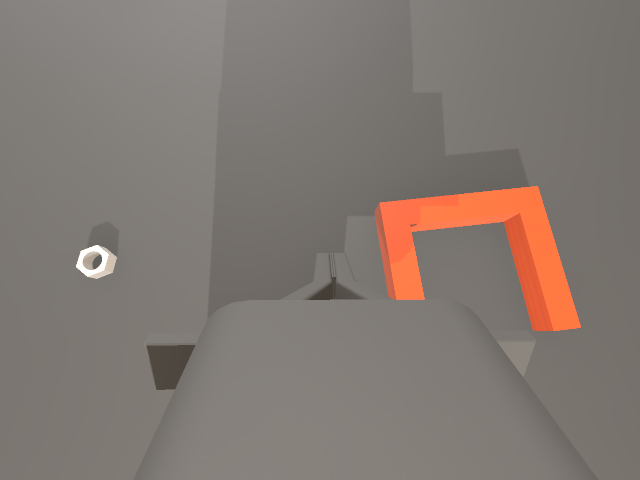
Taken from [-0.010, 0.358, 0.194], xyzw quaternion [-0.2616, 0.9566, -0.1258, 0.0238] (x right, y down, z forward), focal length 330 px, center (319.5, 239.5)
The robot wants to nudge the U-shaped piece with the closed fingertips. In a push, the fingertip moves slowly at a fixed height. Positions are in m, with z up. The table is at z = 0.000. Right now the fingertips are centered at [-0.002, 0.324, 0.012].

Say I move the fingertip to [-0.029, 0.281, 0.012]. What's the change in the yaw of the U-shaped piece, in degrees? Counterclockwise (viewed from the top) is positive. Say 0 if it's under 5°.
-8

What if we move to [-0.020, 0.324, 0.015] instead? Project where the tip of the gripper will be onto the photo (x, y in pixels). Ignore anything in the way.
[360, 281]
